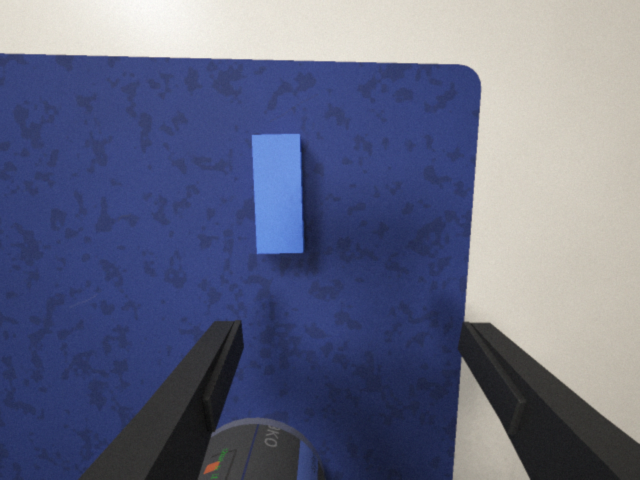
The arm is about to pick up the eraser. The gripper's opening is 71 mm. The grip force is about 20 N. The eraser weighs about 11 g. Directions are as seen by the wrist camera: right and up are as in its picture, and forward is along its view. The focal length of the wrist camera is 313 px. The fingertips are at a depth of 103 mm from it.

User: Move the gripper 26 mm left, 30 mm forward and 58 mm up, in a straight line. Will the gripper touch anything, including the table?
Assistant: No

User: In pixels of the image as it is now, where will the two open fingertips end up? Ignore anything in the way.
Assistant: [199, 176] and [366, 176]

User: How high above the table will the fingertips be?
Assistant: 21 mm

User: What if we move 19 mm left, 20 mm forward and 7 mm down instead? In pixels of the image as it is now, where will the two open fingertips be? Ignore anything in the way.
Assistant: [207, 335] and [389, 337]
